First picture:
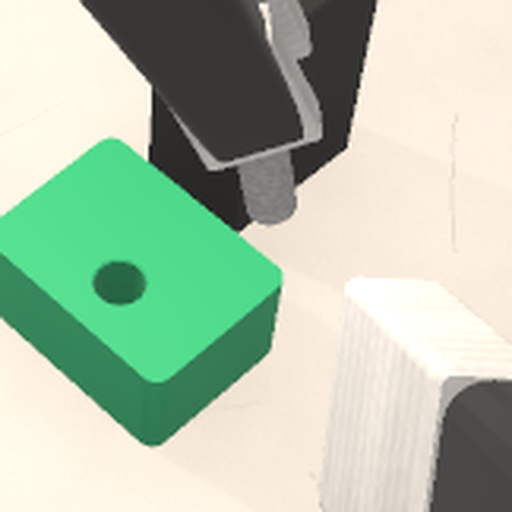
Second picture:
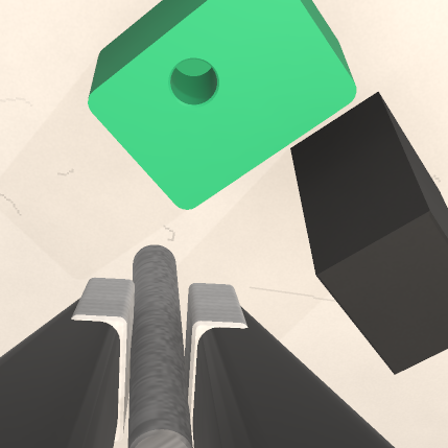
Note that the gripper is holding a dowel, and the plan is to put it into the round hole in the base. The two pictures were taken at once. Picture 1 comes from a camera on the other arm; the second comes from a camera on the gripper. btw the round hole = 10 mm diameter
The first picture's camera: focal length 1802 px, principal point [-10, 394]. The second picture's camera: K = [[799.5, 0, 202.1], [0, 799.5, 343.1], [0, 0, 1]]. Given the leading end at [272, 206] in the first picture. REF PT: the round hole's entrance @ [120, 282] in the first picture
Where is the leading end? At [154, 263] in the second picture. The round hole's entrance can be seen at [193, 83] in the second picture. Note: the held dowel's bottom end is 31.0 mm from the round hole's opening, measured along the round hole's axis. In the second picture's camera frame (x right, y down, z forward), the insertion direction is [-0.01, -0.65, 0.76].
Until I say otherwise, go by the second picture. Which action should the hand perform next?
Swing the dowel's back end 2.6 degrees left and 11.5 degrees farther from the camera, pivoting on its leading end. Shift the dowel 7 mm right and 25 mm closer to the camera. Then slide it straight in.
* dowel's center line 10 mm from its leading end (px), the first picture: [265, 170]
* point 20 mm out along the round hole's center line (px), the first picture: [122, 219]
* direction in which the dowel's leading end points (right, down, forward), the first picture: [0.24, 0.53, 0.81]
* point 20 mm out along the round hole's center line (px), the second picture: [194, 124]
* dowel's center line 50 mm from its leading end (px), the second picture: [158, 398]
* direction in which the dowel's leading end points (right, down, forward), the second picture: [-0.07, -0.49, 0.87]
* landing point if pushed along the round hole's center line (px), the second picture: [159, 187]
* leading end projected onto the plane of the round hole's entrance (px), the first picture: [256, 305]
